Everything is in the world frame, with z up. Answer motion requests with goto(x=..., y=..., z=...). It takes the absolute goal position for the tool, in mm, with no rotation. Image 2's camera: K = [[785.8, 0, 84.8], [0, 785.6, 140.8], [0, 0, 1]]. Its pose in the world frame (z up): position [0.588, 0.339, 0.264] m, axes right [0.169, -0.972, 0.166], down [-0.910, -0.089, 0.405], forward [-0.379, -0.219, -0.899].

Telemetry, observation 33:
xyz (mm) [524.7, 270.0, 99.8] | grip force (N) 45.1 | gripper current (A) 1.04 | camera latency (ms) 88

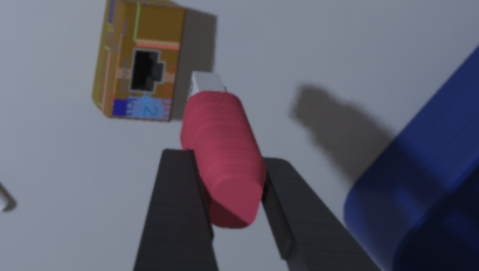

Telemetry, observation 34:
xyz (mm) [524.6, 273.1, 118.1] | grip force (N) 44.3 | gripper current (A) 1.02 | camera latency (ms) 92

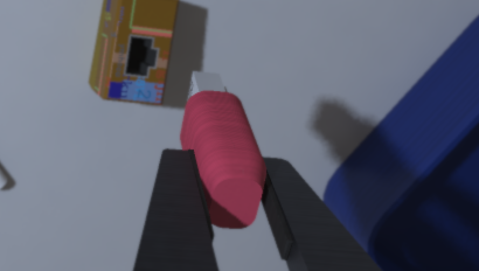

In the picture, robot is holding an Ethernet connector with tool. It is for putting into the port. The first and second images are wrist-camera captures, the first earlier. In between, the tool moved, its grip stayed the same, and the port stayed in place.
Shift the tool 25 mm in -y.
goto(x=524.6, y=248.1, z=118.1)
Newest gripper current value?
1.02 A
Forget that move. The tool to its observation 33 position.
goto(x=524.7, y=270.0, z=99.8)
